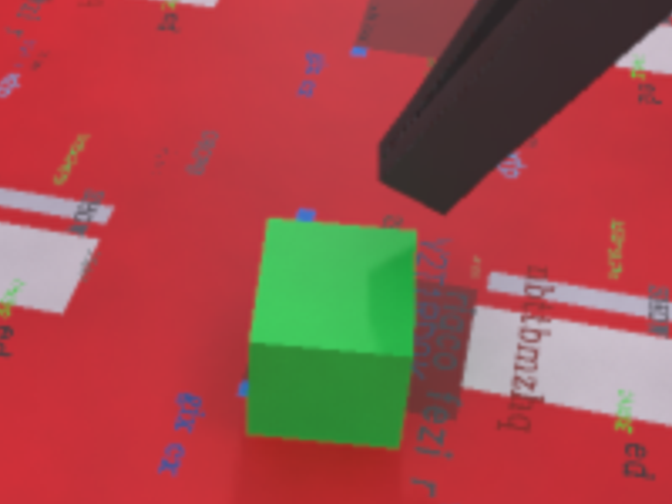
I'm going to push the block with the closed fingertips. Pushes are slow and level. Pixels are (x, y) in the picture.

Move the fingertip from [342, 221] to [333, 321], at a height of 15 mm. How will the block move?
It slides along with almost no turn.

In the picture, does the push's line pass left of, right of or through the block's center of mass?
Through it

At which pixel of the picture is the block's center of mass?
[332, 331]

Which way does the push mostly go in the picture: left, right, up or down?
down
